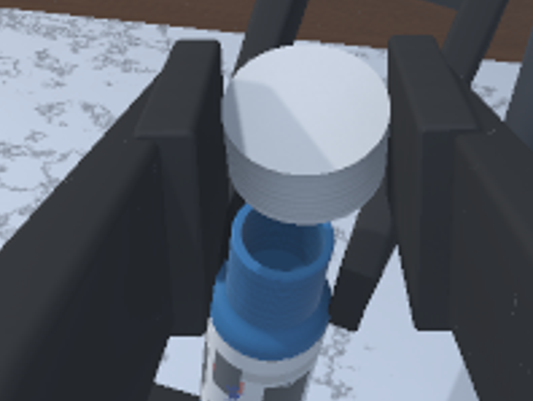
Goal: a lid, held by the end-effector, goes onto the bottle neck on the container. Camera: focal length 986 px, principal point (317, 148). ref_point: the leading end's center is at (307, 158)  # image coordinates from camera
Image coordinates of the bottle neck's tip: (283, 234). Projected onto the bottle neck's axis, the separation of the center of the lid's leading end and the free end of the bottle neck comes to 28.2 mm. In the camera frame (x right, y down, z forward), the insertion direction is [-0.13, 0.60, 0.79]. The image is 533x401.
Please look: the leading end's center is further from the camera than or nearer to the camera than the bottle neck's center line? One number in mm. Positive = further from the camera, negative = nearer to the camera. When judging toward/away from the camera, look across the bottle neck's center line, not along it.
-3.9
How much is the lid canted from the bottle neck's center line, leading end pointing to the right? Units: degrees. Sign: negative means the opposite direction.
+8
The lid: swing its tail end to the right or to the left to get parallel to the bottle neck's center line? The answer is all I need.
right
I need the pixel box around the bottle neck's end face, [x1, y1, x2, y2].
[231, 191, 334, 279]
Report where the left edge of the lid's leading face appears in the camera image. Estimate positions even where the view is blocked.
(230, 149)
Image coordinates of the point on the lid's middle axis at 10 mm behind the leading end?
(306, 118)
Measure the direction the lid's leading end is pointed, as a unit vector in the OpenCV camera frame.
[0.00, 0.60, 0.80]
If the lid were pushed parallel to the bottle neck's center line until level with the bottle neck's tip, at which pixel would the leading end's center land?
(287, 254)
